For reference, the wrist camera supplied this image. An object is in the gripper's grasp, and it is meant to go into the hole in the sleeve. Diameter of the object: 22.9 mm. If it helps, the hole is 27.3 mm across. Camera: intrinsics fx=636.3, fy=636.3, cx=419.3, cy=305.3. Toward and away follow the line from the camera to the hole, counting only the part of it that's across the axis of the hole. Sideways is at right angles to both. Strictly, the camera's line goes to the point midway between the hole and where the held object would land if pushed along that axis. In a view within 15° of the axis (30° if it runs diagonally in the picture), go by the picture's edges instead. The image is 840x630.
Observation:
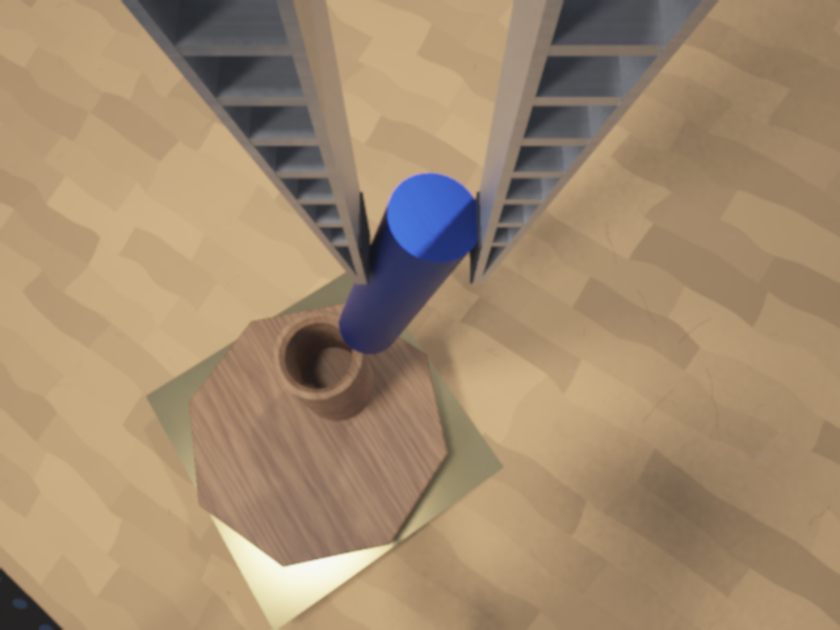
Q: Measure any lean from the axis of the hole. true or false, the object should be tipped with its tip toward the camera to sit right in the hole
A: true
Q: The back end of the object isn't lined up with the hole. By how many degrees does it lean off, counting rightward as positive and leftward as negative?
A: +12°
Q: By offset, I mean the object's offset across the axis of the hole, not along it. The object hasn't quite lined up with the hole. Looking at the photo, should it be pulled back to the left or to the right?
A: It should be pulled back to the left.
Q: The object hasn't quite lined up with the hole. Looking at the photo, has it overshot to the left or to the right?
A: It has overshot to the right.
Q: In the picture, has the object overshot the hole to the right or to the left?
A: It has overshot to the right.
